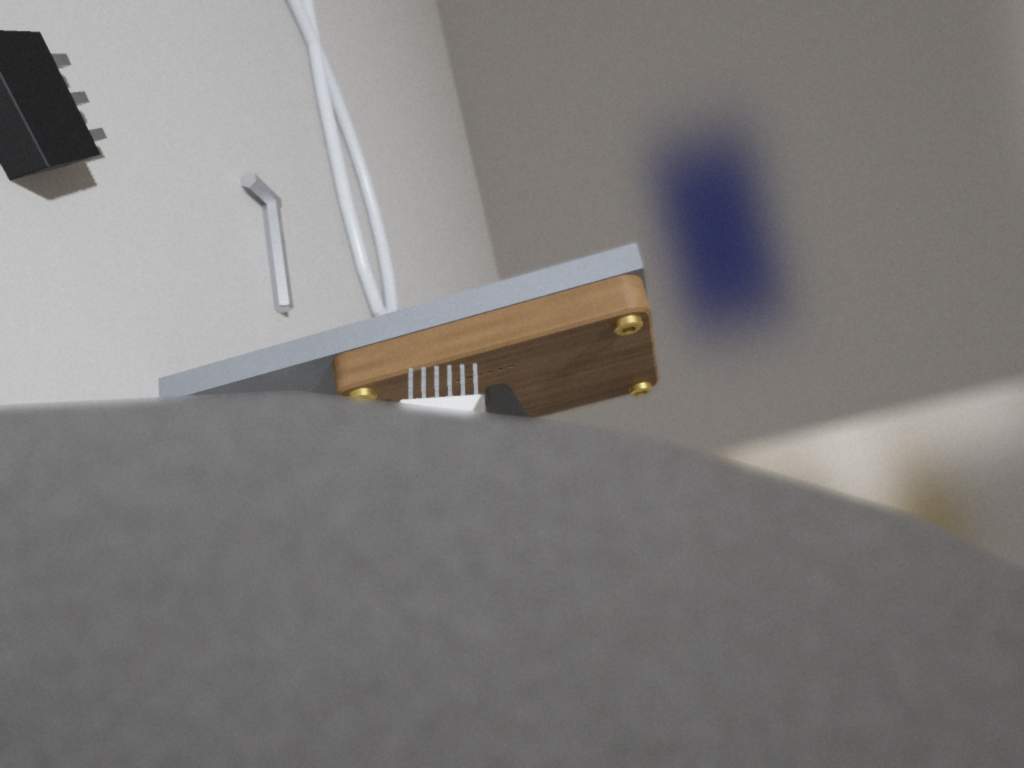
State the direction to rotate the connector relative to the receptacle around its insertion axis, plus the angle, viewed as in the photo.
counterclockwise, 11°
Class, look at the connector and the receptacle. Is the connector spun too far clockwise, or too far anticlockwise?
clockwise
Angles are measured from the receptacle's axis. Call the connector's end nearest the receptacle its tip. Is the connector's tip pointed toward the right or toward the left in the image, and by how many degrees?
Toward the right, 8°
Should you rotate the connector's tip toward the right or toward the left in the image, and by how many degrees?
Toward the left, 8°
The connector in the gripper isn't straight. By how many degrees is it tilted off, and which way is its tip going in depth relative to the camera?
7°, tip away from the camera
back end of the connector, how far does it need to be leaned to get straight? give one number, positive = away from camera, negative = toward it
+7°
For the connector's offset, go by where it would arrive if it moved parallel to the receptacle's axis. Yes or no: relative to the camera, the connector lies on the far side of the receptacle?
No
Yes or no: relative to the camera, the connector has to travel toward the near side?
No
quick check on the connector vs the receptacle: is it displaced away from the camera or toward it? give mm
toward the camera, 25.0 mm
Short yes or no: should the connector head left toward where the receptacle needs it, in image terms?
No
